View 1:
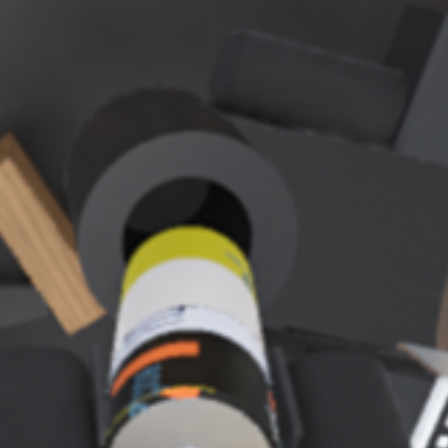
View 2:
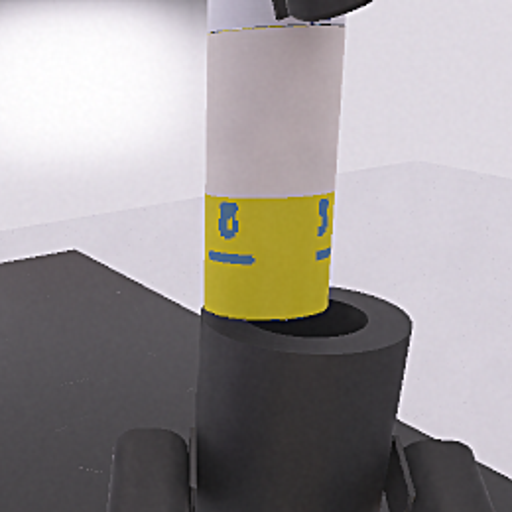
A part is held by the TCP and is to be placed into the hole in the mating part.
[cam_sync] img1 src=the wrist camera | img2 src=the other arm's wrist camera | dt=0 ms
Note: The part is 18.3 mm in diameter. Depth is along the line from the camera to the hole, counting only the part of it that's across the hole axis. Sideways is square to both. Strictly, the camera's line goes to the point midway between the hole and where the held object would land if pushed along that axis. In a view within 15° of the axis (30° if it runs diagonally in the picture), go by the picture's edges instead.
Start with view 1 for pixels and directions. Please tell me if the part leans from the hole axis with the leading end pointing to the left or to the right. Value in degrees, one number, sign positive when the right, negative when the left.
6

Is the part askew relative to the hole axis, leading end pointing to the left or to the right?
Right

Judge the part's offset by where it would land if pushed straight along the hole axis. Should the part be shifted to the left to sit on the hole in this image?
No

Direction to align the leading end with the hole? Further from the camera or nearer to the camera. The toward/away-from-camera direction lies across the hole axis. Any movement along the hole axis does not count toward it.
Nearer

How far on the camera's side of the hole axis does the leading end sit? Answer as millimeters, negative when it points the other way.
-6.0
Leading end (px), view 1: (187, 288)
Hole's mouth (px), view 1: (186, 240)
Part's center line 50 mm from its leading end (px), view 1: (188, 418)
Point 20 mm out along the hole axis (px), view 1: (206, 279)
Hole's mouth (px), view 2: (304, 315)
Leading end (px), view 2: (264, 307)
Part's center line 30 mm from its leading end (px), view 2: (273, 92)
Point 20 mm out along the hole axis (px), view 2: (319, 181)
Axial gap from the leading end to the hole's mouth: 1.8 mm
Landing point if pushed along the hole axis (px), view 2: (263, 319)
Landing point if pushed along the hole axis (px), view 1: (185, 284)
